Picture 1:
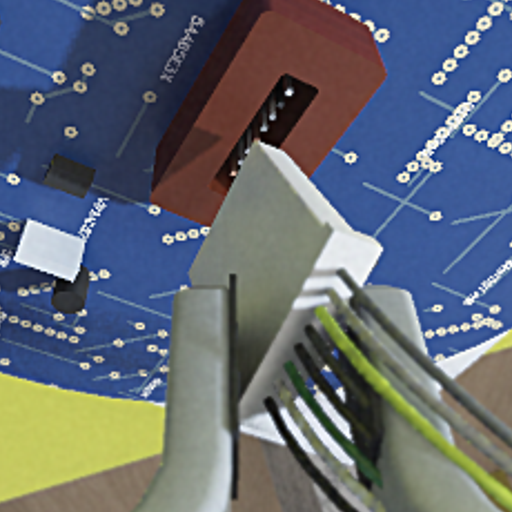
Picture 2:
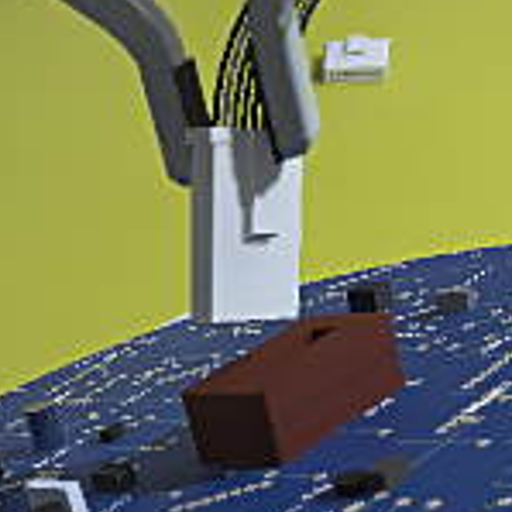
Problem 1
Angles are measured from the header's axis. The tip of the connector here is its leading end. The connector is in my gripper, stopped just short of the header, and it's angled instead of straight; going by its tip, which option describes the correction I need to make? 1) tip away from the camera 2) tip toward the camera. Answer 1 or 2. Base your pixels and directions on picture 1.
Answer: 2

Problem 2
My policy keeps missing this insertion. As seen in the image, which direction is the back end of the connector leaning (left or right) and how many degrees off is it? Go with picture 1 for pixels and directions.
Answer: Right, 13 degrees

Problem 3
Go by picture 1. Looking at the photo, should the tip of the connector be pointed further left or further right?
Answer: It should be pointed further right.

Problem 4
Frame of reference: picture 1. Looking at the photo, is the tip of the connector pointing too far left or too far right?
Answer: It's pointing too far left.

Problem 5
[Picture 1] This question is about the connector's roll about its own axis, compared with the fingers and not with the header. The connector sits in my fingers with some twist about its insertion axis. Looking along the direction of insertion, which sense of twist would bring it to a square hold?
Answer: Counterclockwise

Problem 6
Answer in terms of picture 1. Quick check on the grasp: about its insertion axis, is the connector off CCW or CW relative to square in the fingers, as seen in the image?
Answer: CW

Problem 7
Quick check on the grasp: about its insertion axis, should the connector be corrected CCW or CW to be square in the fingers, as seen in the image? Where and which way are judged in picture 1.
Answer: CCW

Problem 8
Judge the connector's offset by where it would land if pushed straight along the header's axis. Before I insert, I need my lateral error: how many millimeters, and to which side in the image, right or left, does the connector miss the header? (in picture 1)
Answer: 3.5 mm, left

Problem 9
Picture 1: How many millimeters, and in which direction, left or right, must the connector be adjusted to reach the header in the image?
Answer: 3.5 mm, right

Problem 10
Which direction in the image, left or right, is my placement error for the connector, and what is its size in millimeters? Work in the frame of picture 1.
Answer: Left, 3.5 mm

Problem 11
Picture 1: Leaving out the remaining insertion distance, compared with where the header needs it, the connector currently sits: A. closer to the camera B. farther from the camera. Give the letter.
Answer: B
